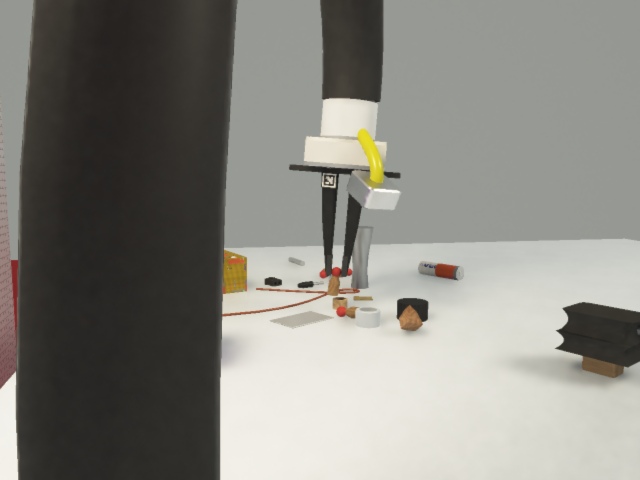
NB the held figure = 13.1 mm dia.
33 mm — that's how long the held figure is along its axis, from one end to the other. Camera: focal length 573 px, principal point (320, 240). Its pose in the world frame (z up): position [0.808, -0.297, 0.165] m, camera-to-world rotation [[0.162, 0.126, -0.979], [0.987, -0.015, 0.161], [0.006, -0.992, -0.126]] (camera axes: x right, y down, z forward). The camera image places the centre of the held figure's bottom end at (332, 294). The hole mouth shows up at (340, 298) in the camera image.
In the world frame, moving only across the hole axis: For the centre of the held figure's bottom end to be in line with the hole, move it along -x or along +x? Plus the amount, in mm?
Hard to tell from this view: somewhere between 21.0 mm -x and 4.0 mm -x. I'd look again from closer, or from another side.
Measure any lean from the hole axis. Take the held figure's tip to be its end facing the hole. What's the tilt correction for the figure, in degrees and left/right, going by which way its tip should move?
9° right
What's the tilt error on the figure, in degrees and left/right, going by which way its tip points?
9° left
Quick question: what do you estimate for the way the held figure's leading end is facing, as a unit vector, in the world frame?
[-0.04, -0.16, -0.99]
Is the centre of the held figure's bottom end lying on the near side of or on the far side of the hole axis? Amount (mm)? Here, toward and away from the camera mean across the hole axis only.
Can't tell exactly from this view: somewhere between 24.0 mm to the near side and 2.0 mm to the near side. I'd look again from closer, or from another side.
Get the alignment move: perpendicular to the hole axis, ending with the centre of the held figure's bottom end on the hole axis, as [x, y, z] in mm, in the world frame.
[-6.4, 10.5, 0.0]
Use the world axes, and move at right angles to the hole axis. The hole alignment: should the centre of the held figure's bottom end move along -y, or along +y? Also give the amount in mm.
10.5 mm +y
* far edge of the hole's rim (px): (340, 297)
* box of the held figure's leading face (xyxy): [327, 293, 337, 296]
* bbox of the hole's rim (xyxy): [334, 297, 346, 299]
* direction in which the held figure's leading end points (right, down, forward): [-0.17, 0.98, 0.14]
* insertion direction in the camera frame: [-0.01, 0.99, 0.13]
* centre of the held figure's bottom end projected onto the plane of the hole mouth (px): (332, 300)
